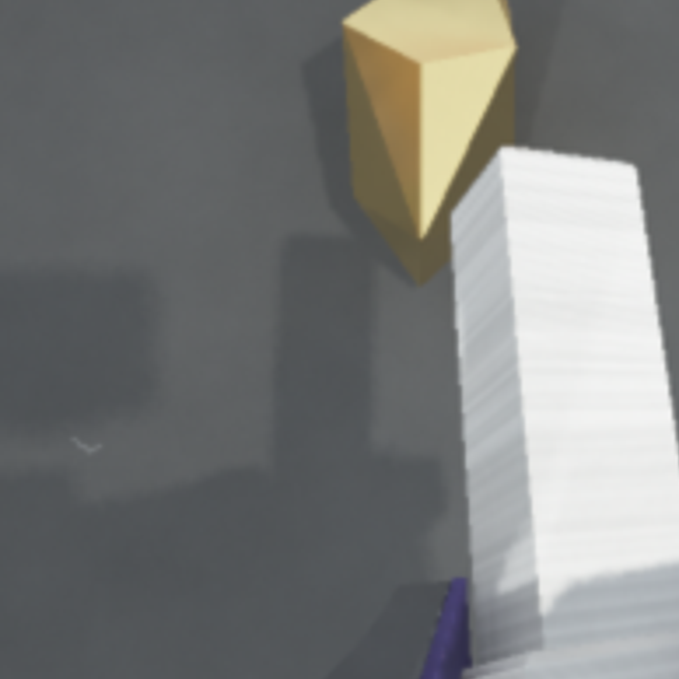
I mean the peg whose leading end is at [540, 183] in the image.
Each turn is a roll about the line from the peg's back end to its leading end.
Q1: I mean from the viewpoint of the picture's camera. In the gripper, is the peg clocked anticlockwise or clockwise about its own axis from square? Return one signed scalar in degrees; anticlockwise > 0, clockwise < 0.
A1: -28.4
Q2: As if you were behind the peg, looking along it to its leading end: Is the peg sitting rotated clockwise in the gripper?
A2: Yes
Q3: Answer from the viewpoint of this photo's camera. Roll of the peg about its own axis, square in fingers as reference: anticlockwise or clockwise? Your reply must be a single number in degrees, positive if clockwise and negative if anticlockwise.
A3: 28.4
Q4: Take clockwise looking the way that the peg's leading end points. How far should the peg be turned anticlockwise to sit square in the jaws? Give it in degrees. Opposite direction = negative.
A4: 28.4
